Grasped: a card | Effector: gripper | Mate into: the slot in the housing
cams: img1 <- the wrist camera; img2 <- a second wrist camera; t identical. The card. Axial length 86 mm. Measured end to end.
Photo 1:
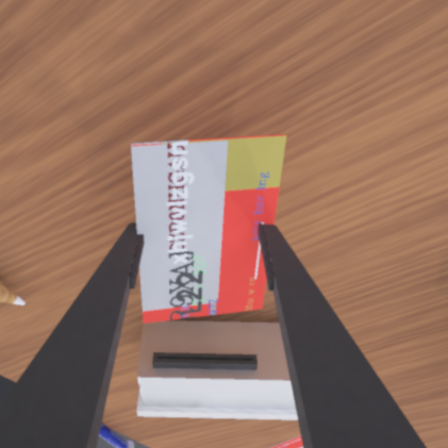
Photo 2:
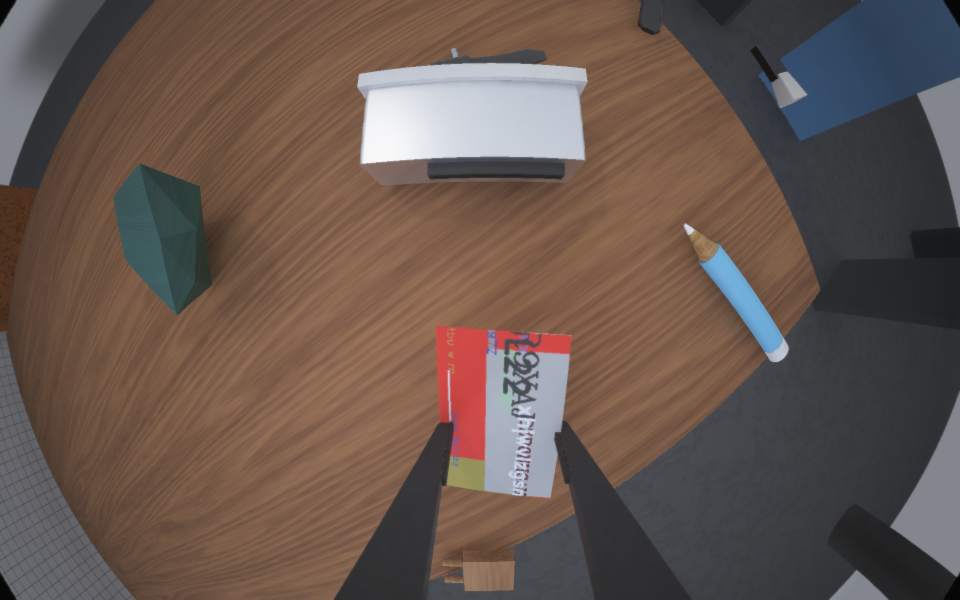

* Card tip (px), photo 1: (203, 315)
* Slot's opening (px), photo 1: (204, 358)
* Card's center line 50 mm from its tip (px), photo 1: (207, 224)
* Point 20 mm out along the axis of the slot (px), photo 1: (205, 340)
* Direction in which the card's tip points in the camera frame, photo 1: [-0.02, 0.83, 0.56]
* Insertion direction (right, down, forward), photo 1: [0.00, 0.73, 0.69]
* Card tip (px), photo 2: (502, 330)
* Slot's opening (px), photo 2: (496, 176)
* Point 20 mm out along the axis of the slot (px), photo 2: (497, 220)
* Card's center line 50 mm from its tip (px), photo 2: (498, 436)
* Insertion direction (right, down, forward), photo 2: [-0.01, -1.00, -0.06]
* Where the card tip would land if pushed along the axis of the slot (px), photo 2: (500, 165)
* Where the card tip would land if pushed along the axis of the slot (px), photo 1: (202, 382)
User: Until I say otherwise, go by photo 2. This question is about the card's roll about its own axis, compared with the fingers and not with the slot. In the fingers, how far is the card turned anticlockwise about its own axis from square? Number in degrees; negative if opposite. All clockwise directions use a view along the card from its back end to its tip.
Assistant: +11
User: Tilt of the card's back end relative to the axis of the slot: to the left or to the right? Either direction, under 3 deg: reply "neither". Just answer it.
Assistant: neither
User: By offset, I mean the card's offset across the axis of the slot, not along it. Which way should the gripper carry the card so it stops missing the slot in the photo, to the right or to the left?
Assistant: It should carry it to the left.
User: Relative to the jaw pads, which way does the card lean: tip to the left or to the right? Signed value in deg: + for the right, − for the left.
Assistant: +1
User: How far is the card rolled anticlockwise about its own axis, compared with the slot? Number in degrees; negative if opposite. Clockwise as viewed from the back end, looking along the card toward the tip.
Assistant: +11
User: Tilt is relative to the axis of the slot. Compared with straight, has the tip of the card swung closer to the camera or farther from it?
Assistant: closer
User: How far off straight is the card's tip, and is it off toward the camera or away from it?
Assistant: 10°, toward the camera
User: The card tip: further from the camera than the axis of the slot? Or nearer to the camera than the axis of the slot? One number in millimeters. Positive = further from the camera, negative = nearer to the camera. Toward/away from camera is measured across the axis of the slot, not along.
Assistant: -14.3
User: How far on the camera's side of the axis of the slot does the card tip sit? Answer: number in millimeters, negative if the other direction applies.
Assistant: +14.3
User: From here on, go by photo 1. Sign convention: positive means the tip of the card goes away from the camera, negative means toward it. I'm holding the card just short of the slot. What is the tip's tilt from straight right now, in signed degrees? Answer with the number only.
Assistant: -10
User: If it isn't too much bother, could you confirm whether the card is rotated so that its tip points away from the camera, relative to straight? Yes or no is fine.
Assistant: No
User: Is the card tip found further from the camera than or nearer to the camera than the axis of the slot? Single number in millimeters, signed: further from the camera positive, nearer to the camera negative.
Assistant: -14.3
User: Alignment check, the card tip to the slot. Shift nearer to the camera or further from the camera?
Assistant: Further
